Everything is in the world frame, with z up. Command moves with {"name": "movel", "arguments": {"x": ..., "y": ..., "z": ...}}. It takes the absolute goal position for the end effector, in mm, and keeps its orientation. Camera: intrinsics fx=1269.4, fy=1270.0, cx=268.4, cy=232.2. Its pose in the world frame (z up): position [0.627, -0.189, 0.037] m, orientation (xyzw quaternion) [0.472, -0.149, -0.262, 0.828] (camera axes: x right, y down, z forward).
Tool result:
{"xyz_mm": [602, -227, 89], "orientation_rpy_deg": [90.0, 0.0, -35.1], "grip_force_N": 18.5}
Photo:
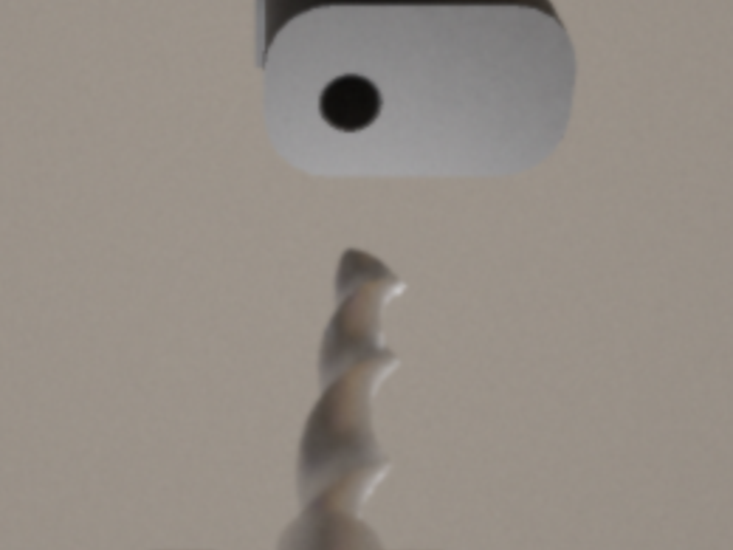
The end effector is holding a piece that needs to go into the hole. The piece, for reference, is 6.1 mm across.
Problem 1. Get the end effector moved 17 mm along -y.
{"name": "movel", "arguments": {"x": 602, "y": -244, "z": 89}}

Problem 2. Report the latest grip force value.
18.5 N
